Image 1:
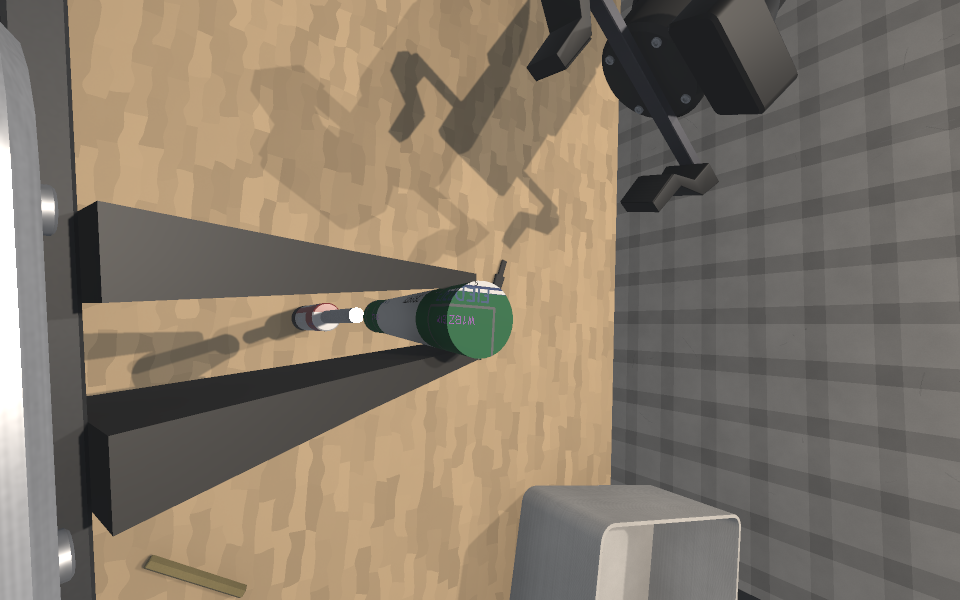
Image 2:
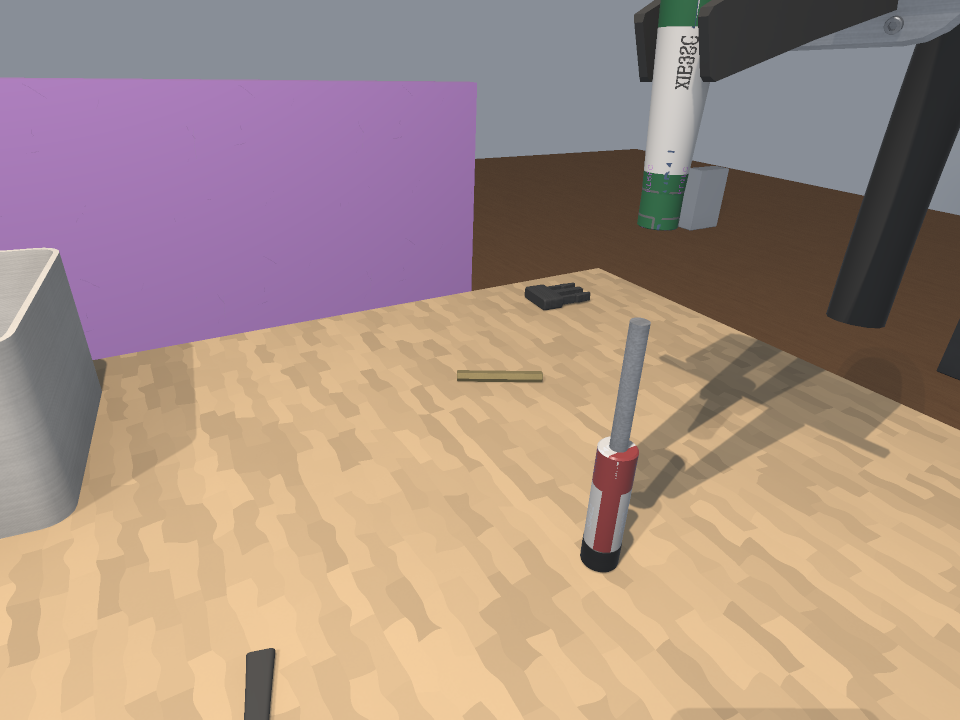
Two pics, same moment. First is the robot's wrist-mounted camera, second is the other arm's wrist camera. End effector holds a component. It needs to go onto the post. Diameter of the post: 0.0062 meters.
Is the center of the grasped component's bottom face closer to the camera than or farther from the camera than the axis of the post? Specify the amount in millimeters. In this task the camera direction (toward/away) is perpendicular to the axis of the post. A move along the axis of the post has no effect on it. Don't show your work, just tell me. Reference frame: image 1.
1.3 mm closer
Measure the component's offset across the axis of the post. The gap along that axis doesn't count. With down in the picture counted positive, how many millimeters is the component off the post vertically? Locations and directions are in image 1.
0.8 mm
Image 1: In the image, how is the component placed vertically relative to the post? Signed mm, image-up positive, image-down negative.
-0.8 mm
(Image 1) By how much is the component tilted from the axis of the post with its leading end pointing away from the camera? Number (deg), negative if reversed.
1.1
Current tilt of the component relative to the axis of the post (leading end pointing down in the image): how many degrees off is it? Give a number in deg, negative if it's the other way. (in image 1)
-1.4
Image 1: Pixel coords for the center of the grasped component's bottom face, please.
[378, 316]
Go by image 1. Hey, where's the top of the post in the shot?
[356, 315]
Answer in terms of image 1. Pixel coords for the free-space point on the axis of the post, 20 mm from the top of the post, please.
[373, 314]
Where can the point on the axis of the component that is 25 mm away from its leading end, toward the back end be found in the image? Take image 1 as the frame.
[406, 317]
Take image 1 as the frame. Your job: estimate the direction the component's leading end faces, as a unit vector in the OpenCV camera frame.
[-0.52, 0.04, 0.85]
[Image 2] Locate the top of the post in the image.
[640, 321]
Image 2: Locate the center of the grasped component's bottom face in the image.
[657, 226]
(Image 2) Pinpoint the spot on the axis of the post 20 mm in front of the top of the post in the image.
[651, 258]
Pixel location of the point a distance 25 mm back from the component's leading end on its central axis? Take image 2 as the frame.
[672, 131]
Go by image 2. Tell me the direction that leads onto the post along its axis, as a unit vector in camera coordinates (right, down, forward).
[-0.03, 0.89, 0.46]
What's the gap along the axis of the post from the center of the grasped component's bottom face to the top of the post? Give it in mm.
28.9 mm
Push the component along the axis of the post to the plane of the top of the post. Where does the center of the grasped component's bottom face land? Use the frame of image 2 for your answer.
[640, 319]
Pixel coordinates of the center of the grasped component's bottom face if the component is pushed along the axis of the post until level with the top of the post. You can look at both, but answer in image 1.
[353, 317]
